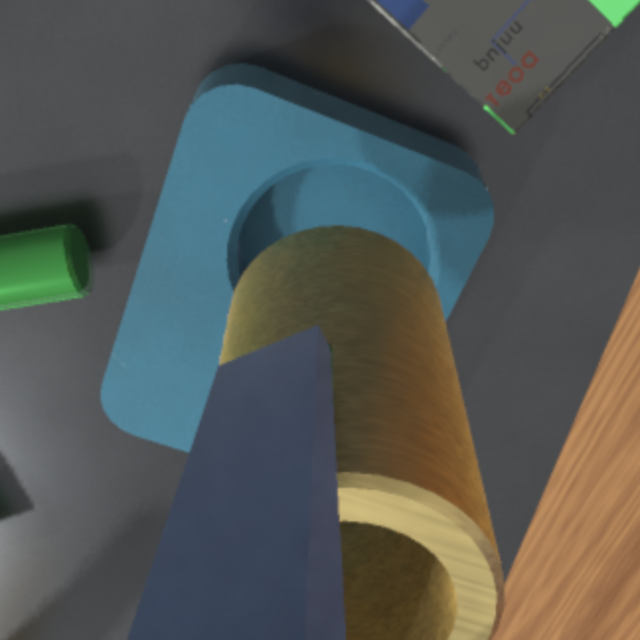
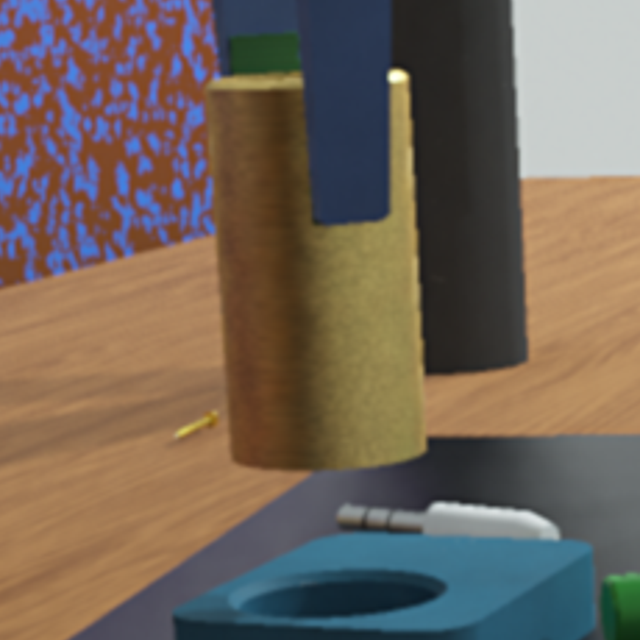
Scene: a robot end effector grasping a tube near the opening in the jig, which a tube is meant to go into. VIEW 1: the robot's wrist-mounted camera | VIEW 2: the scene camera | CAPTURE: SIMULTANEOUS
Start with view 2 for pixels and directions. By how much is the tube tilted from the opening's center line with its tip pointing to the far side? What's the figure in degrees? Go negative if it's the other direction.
0
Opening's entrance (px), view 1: [333, 263]
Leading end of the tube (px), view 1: [335, 326]
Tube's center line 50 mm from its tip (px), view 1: [338, 495]
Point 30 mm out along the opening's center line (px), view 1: [335, 331]
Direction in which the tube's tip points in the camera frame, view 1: [0.00, -0.54, 0.84]
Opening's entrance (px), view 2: [337, 593]
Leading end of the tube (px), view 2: [328, 453]
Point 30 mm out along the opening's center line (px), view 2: [328, 443]
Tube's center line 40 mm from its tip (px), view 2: [316, 247]
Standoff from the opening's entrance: 28 mm
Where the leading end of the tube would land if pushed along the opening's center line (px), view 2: [337, 593]
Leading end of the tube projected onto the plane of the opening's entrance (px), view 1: [334, 262]
